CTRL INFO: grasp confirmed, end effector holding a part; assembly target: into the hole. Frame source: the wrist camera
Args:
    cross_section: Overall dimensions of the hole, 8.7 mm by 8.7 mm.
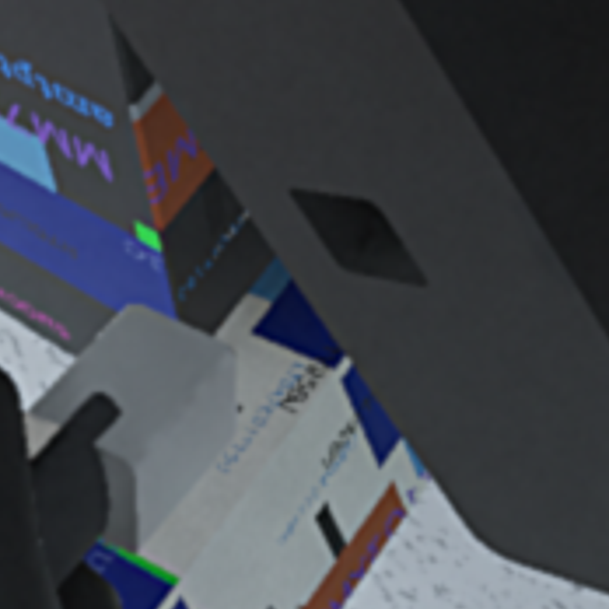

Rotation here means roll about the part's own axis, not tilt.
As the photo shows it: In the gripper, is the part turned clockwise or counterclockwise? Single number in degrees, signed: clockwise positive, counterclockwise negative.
24.7

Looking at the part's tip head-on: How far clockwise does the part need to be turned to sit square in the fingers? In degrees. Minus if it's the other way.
24.7

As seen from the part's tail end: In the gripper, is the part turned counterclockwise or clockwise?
Clockwise
